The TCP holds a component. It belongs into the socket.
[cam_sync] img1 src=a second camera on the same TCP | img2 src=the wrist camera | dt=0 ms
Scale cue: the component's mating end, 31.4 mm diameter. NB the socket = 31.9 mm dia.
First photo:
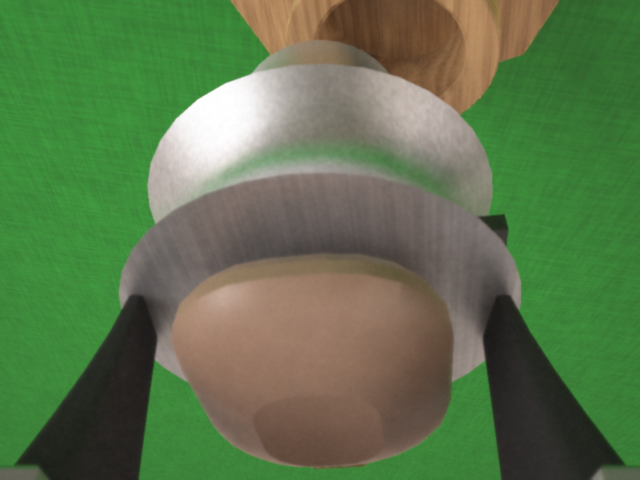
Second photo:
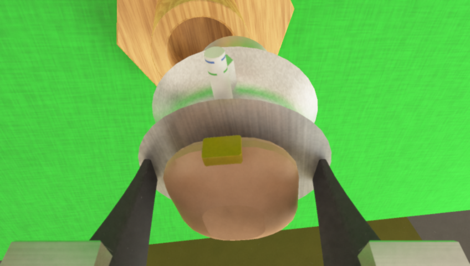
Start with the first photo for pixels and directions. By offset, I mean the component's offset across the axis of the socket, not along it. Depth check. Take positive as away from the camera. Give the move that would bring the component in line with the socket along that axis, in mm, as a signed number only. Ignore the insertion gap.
-1.4
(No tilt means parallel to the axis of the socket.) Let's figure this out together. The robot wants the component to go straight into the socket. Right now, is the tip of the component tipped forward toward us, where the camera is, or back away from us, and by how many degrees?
Back away from us, 8.0 degrees.
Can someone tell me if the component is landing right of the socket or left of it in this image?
It's landing left of it.
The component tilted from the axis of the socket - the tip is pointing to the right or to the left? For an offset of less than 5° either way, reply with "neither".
left
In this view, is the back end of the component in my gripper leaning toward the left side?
No
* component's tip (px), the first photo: [320, 106]
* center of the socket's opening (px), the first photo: [389, 57]
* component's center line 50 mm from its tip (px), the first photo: [320, 306]
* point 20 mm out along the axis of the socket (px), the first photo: [380, 122]
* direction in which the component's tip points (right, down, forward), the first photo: [0.00, -0.74, 0.67]
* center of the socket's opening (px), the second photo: [202, 52]
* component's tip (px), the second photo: [234, 67]
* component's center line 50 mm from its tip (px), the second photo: [234, 163]
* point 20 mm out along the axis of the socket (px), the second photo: [205, 74]
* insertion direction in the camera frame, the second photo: [-0.15, -0.65, 0.75]
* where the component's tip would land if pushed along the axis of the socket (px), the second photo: [229, 50]
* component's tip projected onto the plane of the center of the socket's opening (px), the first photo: [331, 52]
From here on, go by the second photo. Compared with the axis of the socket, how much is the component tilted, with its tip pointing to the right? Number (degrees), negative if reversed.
9.5
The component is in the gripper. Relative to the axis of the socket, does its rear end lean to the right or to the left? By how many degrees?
left, 9.5°
